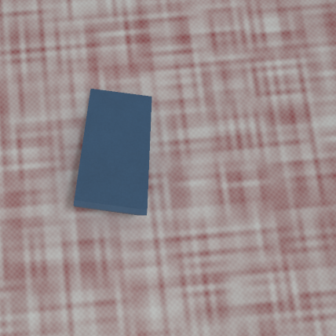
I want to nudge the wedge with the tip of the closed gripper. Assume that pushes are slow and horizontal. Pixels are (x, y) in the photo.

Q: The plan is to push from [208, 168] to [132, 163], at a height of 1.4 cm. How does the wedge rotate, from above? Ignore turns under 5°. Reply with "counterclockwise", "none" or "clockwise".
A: none

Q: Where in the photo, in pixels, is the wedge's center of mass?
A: [113, 164]

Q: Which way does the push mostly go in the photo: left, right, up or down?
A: left
